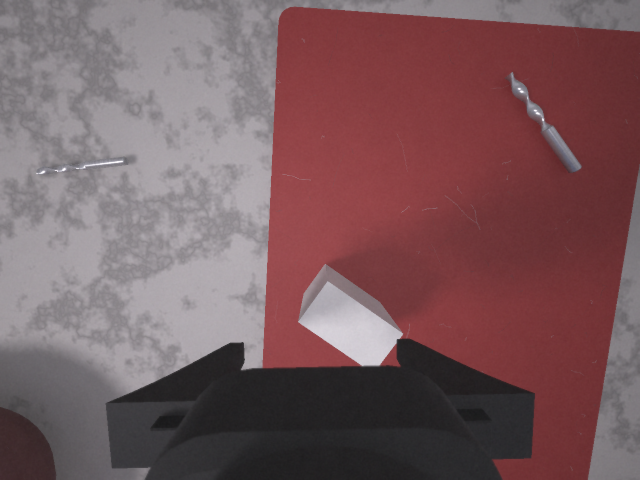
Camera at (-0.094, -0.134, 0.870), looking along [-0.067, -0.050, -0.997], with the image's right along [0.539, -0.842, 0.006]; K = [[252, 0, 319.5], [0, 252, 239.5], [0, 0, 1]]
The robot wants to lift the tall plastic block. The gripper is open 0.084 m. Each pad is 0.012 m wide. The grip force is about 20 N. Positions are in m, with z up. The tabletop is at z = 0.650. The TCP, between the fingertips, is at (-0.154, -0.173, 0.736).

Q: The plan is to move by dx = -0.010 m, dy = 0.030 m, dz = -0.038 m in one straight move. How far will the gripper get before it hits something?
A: About 0.031 m

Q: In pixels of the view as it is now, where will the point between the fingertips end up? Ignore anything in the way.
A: (276, 311)

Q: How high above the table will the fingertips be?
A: 0.048 m

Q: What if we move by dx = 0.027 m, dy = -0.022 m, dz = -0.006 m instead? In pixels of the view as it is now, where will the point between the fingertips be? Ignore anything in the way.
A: (377, 326)

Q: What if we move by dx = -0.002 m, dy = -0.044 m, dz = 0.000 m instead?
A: (385, 392)
